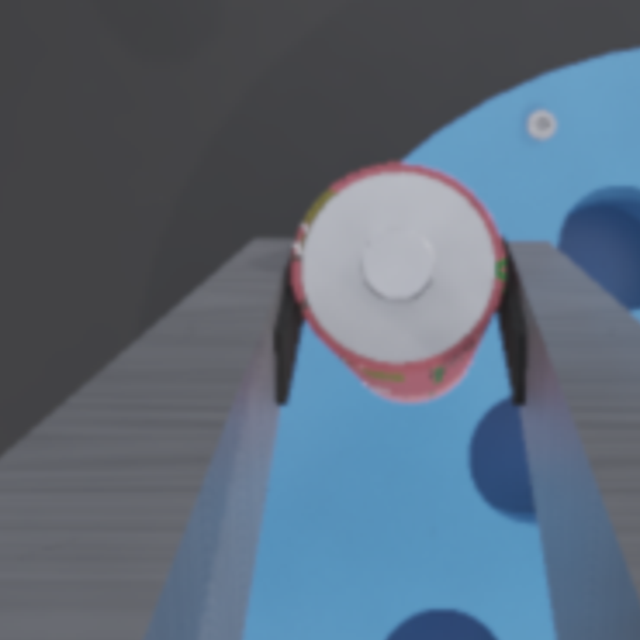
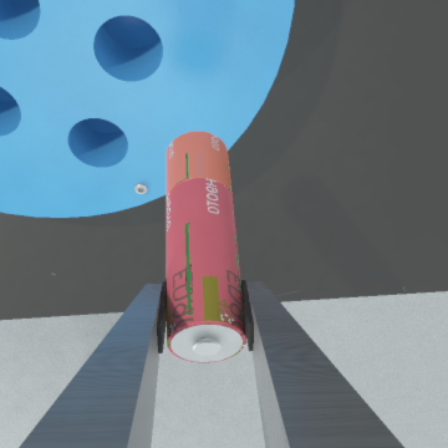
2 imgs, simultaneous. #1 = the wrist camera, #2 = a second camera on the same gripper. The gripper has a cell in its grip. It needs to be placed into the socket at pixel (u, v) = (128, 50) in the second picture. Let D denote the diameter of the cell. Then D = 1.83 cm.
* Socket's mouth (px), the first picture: (533, 457)
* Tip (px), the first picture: (410, 336)
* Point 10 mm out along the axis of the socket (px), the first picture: (541, 460)
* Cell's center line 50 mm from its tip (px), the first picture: (402, 289)
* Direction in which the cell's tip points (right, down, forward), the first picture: [0.02, 0.17, 0.99]
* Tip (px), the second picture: (197, 155)
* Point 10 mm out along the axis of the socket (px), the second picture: (126, 67)
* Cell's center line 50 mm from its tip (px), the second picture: (204, 291)
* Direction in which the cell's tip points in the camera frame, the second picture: [-0.04, -0.81, 0.59]
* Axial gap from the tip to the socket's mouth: 29 mm
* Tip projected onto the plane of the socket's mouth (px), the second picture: (196, 99)
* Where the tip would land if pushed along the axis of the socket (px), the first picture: (408, 346)

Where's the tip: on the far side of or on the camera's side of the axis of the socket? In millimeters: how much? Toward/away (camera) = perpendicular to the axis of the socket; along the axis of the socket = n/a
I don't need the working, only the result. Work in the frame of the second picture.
Far side, 15 mm

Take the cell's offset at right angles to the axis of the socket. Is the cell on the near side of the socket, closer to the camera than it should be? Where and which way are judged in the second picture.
No

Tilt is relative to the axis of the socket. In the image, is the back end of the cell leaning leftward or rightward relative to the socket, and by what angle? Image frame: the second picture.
Rightward, 1.5°

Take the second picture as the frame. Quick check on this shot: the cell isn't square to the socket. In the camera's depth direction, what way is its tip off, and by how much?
Toward the camera, 1.8°

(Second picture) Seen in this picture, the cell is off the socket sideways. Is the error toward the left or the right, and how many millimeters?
Toward the right, 22 mm

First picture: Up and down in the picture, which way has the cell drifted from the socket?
Up

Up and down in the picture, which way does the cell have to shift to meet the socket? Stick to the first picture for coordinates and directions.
Down
